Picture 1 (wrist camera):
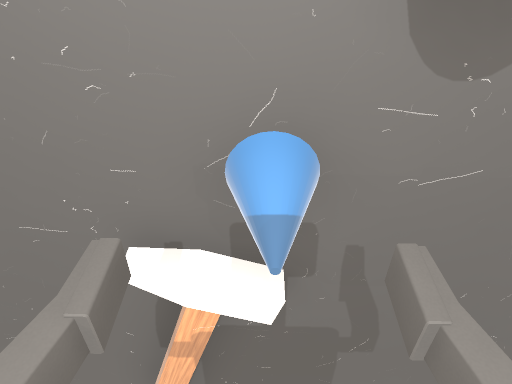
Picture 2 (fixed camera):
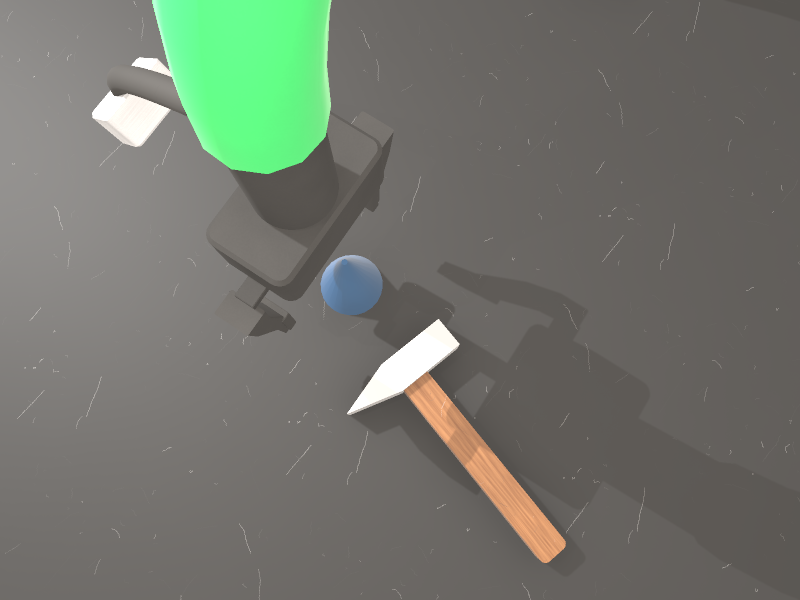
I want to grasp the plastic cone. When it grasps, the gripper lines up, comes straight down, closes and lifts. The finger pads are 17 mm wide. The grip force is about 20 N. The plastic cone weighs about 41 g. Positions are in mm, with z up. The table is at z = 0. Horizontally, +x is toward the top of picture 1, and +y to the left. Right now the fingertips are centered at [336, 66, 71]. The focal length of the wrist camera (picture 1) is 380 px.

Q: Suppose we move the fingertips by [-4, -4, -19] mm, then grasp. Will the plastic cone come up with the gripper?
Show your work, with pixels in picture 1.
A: Open fingertips: [152, 230] and [384, 234]
Their height above the table: 52 mm
Way in: clear.
The fingers overlap it by 13 mm from their tips.
Width at the pads: 12 mm
Once gripped, the pads press on it about 20° from head-on.
Weight: about 41 g
Center of mass: [272, 194], 3 mm horizontally from the middle of where it's gripped
The pads can hold that.
Answer: Yes
